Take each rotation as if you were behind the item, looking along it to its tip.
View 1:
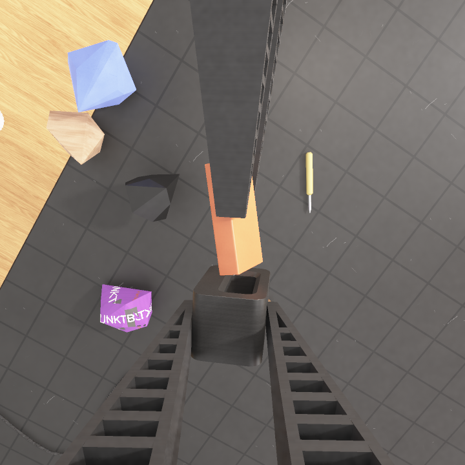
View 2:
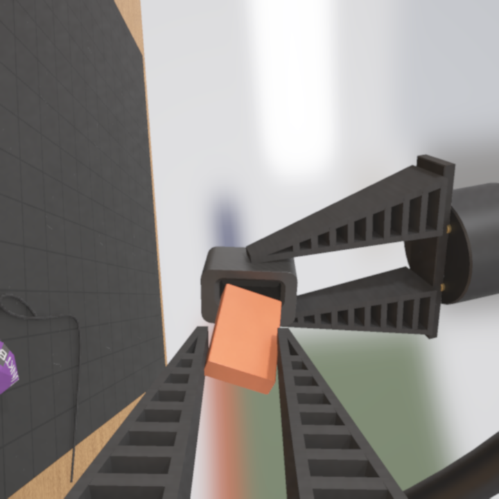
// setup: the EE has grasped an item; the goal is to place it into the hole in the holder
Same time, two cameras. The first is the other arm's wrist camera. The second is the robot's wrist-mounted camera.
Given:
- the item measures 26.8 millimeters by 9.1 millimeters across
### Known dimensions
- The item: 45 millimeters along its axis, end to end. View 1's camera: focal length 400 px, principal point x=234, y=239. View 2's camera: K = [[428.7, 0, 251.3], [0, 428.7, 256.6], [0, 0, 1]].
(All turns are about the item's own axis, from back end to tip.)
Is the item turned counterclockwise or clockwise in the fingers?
Clockwise
